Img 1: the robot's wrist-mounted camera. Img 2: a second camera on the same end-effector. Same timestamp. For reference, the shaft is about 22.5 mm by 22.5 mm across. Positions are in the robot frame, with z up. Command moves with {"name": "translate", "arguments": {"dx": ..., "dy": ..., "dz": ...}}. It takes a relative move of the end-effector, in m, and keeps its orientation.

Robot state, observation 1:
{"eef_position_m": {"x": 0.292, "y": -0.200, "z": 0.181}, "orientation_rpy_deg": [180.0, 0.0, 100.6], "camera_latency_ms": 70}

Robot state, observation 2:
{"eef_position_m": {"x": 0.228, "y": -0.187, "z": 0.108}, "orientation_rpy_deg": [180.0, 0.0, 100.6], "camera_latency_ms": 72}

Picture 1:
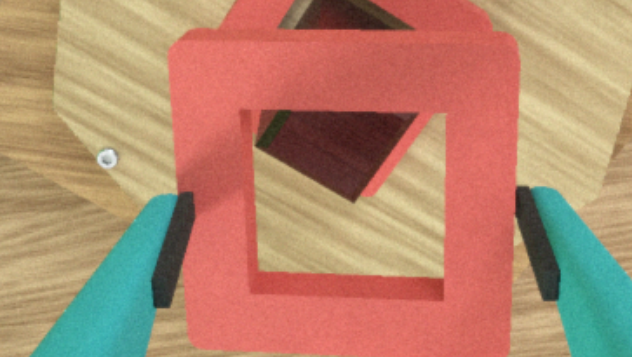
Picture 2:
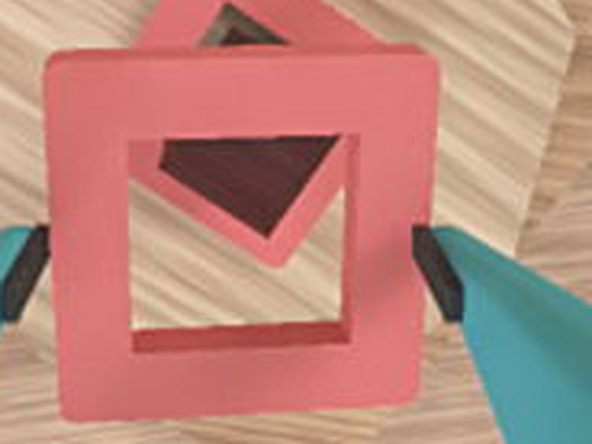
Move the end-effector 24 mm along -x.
{"name": "translate", "arguments": {"dx": -0.024, "dy": 0.000, "dz": 0.000}}
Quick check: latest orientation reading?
[180.0, 0.0, 100.6]
